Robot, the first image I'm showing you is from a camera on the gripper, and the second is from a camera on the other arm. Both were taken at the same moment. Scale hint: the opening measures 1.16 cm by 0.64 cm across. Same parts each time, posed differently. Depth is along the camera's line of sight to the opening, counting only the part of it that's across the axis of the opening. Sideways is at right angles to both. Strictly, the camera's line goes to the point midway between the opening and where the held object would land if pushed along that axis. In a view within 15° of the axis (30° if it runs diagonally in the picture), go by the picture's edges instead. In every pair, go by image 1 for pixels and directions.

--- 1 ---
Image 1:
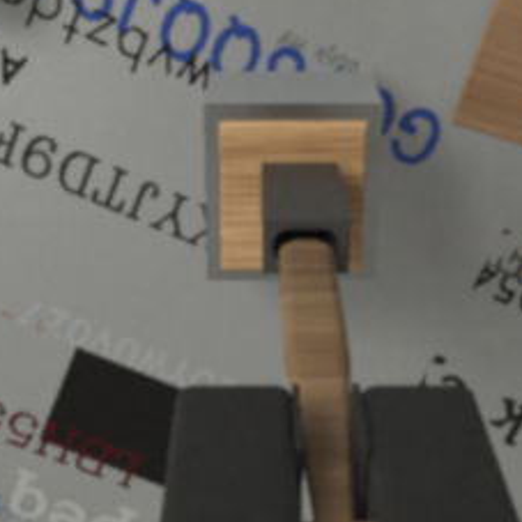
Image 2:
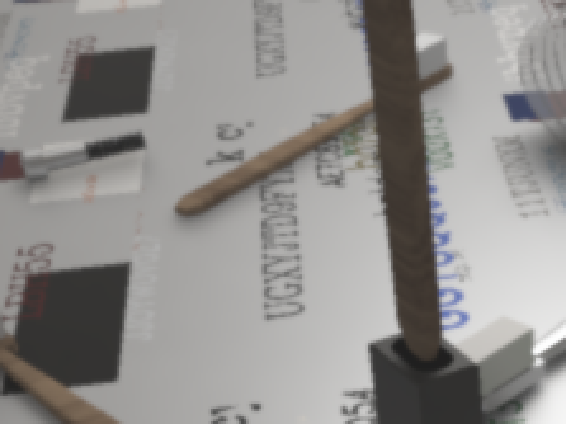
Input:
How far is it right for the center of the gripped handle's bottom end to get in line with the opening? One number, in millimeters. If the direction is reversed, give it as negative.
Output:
0.0
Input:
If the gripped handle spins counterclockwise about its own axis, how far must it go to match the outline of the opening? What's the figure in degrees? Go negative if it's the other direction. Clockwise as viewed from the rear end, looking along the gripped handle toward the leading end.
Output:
0
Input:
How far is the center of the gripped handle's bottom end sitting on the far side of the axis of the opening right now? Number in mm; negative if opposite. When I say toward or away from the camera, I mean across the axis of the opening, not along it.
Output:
0.0

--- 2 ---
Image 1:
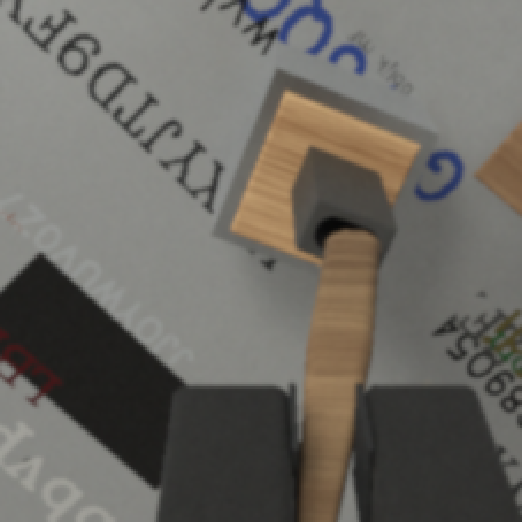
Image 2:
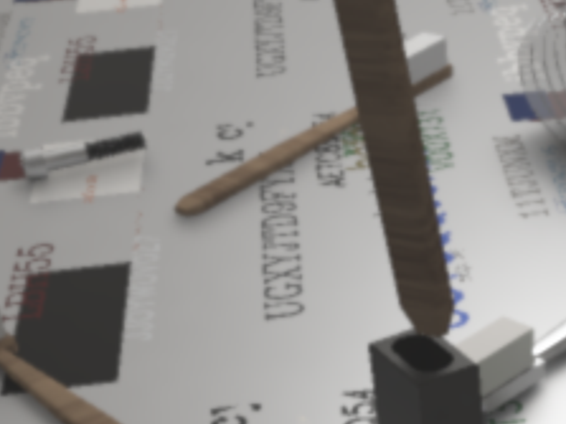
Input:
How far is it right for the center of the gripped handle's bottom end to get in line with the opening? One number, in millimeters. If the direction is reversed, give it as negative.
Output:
-1.3
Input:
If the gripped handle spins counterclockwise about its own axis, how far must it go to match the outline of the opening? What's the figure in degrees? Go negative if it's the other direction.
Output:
-21
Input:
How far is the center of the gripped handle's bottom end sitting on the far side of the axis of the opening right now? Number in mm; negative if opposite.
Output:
-1.1

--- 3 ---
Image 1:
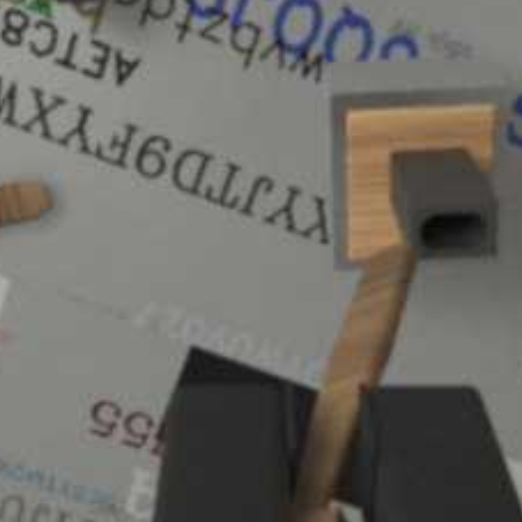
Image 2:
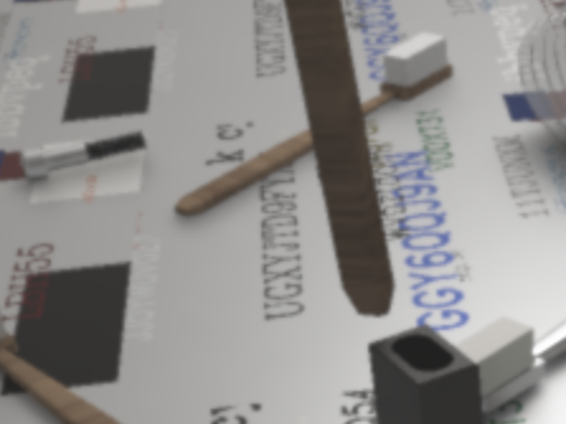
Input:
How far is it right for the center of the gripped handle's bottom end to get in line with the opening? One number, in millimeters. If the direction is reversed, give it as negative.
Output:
10.3
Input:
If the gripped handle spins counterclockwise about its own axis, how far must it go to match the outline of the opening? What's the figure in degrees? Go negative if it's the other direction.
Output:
-22

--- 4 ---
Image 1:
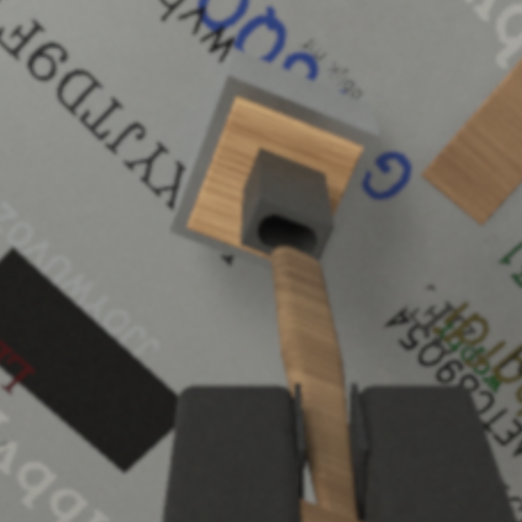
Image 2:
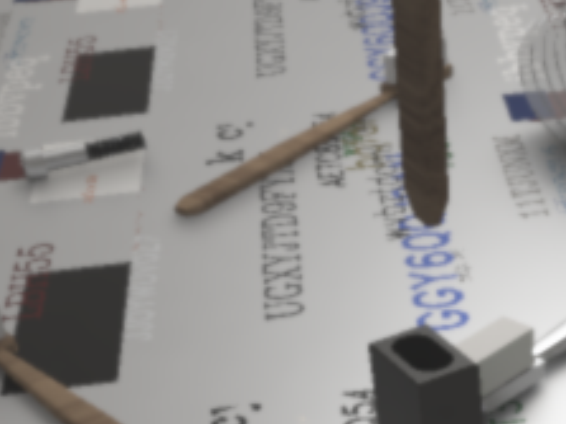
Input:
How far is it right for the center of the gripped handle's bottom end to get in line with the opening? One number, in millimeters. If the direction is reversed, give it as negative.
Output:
-1.2
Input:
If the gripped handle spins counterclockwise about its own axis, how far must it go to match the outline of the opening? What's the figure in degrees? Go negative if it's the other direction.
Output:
3
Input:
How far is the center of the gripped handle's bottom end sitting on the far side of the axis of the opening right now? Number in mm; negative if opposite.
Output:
-2.5

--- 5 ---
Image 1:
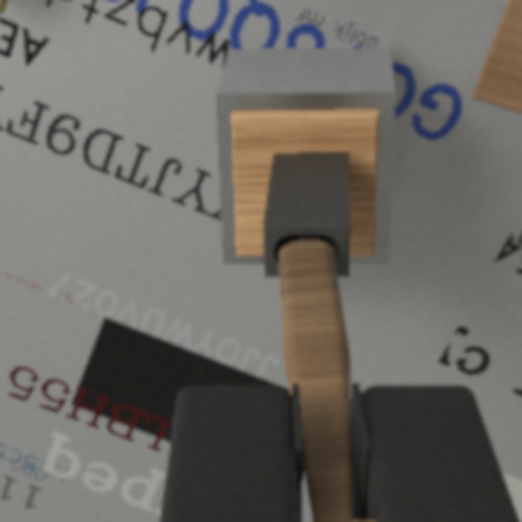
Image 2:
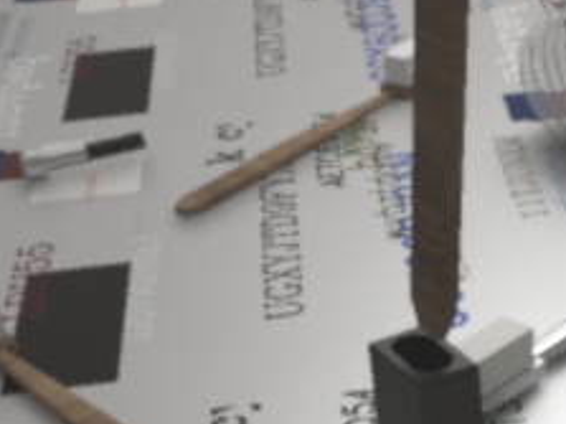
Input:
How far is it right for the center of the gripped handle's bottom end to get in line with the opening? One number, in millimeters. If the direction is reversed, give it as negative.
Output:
0.2
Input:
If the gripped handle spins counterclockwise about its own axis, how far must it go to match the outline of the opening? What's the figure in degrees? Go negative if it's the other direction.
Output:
-3
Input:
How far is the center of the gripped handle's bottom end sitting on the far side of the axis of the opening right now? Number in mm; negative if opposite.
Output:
-2.1
